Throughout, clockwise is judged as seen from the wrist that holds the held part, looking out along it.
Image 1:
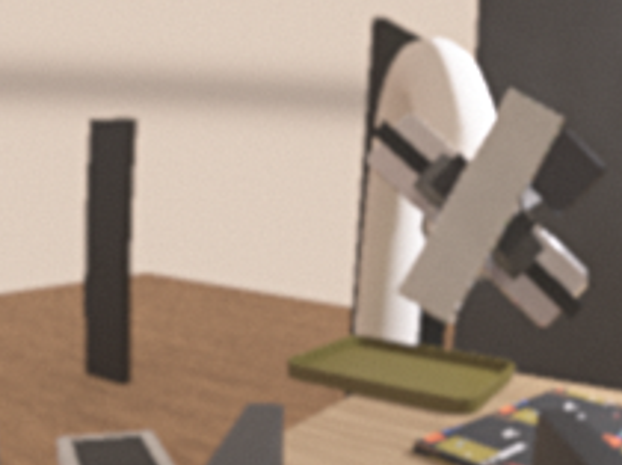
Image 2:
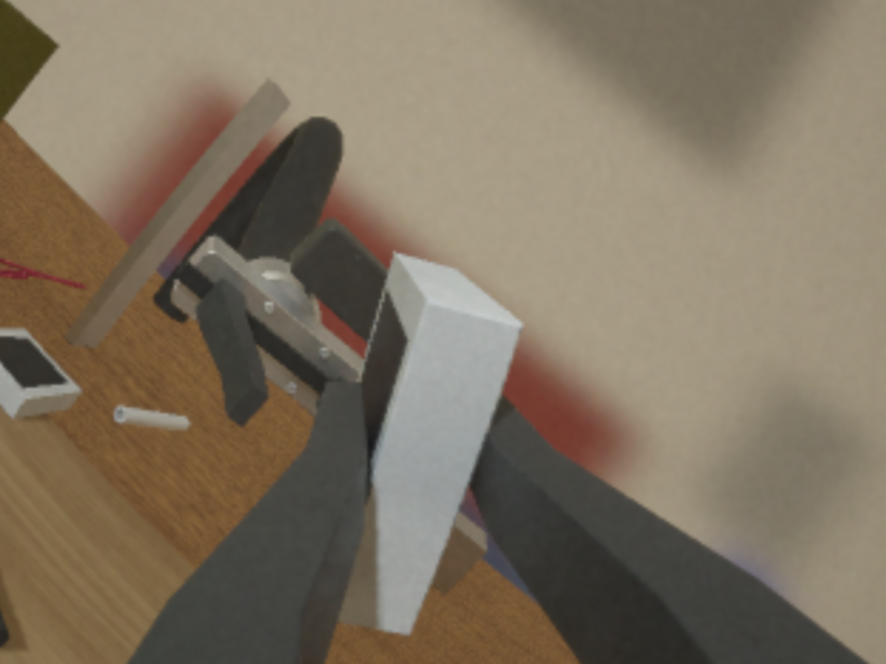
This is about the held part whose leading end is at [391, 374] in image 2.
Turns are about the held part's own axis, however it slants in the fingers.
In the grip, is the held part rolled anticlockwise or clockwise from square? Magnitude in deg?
13° clockwise

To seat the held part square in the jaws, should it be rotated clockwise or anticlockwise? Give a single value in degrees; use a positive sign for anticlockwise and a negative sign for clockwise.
13
